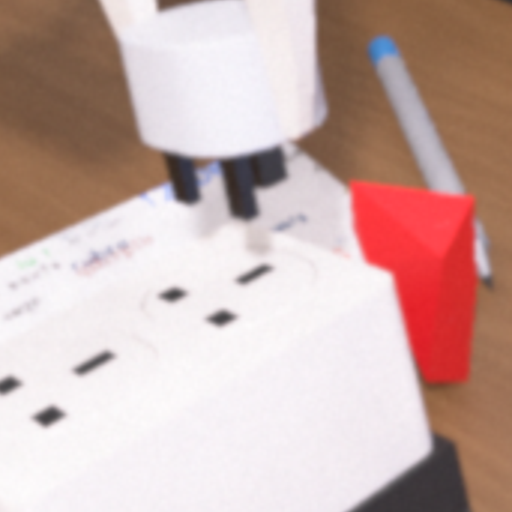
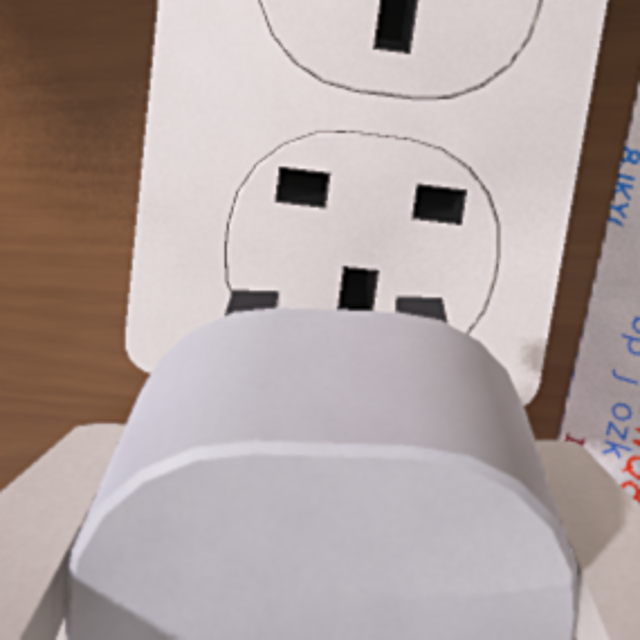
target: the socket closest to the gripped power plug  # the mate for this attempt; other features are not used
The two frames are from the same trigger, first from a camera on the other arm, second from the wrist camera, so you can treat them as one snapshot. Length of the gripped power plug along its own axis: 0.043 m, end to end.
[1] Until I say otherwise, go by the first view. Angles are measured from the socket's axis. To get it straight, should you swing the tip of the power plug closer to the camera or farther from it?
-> farther
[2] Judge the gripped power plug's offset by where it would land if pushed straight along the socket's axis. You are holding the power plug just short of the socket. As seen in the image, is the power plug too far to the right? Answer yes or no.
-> Yes
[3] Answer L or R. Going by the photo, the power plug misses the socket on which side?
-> R
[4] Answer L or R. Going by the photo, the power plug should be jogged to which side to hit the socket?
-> L
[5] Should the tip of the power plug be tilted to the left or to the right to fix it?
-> The tip should be tilted to the right.
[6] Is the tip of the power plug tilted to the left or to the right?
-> The tip is tilted to the left.
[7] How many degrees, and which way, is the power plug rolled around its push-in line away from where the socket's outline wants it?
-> 5° counterclockwise.
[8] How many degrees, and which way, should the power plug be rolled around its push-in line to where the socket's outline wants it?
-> 5° clockwise.
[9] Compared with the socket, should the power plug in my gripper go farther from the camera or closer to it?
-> It should go closer to the camera.
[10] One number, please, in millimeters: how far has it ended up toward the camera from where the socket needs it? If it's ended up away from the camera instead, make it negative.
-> -2 mm
